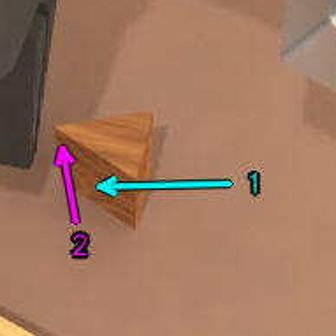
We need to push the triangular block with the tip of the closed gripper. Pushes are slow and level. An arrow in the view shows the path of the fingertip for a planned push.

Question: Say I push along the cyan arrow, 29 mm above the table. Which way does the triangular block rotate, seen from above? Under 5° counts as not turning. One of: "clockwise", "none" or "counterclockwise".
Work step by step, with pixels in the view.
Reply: The push goes from (229, 183) to (100, 186).
In the view, it goes mostly left.
The center of mass is at (115, 166). Projected to the push's height, it's at (114, 152).
The push's line passes below the center of mass.
Pushing left, below the center of mass, turns it clockwise.
Answer: clockwise
